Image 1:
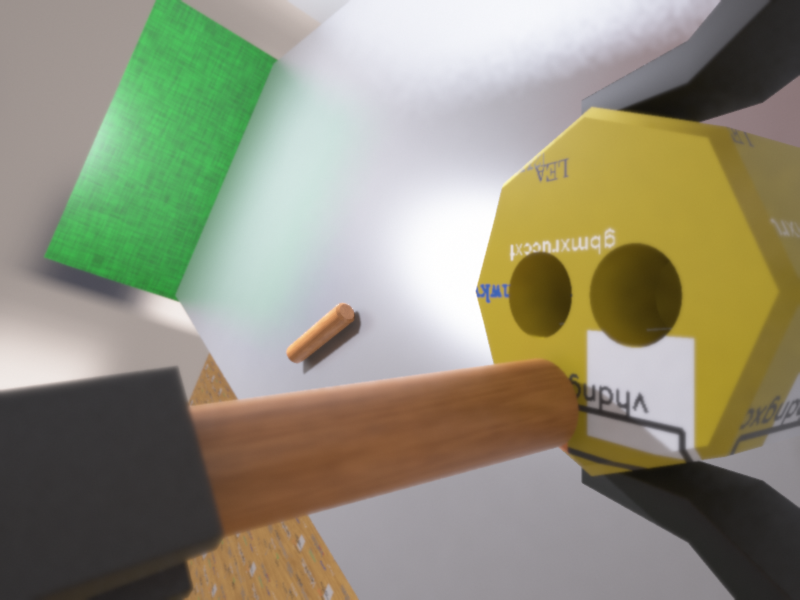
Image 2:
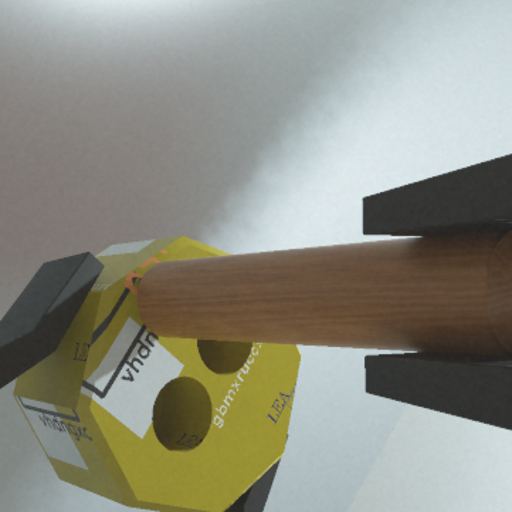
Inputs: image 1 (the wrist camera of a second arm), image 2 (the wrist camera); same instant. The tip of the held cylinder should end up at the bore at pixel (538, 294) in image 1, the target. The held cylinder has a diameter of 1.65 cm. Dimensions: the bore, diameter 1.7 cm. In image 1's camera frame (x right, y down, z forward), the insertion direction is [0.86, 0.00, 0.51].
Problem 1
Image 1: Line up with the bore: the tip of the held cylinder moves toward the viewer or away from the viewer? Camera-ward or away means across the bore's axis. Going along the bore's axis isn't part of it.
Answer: Away
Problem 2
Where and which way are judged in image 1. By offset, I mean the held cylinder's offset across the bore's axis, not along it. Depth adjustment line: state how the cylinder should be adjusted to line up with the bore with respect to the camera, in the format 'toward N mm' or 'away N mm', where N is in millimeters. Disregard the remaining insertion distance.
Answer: away 1.0 mm
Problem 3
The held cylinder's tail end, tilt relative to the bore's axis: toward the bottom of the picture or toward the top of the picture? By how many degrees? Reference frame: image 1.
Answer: 2.1 degrees down
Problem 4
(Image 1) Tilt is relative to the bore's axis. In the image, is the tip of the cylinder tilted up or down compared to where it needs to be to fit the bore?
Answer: up
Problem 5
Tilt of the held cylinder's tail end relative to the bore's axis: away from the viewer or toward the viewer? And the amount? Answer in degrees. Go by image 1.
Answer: 1.0 degrees toward
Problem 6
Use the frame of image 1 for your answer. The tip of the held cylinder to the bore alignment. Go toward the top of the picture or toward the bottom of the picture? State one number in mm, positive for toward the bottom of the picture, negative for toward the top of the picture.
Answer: -20.4
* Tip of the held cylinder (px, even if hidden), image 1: (550, 401)
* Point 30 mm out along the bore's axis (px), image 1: (406, 295)
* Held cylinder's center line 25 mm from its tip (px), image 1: (443, 422)
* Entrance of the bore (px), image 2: (225, 338)
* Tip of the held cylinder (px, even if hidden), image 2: (163, 299)
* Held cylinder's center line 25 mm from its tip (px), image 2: (239, 297)
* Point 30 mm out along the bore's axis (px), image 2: (328, 343)
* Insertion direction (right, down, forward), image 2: [-0.50, 0.01, 0.87]
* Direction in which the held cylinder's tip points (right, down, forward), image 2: [-0.46, 0.01, 0.89]
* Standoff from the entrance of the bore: 0.7 mm
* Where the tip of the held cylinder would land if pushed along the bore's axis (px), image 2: (161, 299)
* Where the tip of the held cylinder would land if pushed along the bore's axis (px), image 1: (553, 400)
